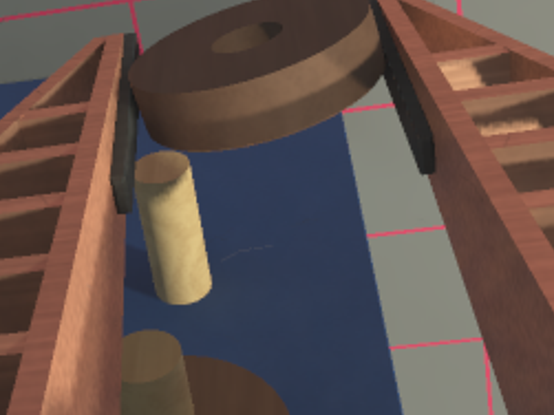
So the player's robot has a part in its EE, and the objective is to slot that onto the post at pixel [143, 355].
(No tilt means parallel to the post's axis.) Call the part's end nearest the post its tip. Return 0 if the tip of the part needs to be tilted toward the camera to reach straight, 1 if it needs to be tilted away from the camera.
1

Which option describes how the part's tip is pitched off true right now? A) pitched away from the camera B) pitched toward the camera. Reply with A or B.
B

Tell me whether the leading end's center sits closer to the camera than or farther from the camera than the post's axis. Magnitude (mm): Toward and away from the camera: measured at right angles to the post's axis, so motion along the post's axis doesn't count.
farther, 20.4 mm

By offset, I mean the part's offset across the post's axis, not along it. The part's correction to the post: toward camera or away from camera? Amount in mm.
Toward camera, 20.4 mm.

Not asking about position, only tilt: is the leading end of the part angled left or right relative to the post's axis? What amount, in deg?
right, 8.5°

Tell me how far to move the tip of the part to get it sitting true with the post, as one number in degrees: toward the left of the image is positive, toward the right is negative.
8.5°
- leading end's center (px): x=264, y=93
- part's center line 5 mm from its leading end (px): x=251, y=51
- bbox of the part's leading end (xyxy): [148, 41, 386, 153]
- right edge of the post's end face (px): x=181, y=349
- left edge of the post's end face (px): x=106, y=362
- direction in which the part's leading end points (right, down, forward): [0.32, 0.91, 0.27]

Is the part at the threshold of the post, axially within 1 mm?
no
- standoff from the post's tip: 15.1 mm
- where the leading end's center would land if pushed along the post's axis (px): x=281, y=209
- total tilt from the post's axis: 12.0°
